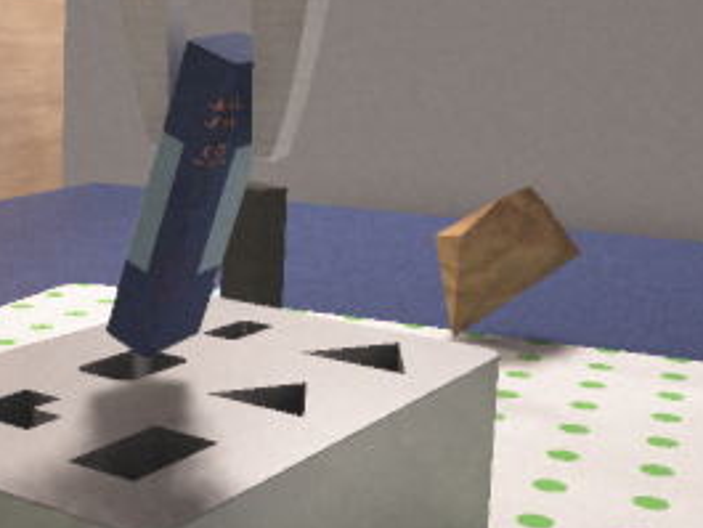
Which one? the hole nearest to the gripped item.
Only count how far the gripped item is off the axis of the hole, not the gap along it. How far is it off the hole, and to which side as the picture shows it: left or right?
5 mm to the right

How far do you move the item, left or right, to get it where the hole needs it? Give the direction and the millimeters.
5 mm left

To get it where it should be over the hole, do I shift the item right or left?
left

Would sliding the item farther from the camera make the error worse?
No

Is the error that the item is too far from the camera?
No

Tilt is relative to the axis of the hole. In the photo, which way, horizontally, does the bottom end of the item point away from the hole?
Left

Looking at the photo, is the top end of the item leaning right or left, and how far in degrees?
Right, 13°

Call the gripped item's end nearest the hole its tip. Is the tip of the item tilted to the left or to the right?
The tip is tilted to the left.

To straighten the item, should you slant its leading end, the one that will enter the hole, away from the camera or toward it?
toward

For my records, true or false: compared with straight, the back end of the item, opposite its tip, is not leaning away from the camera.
True
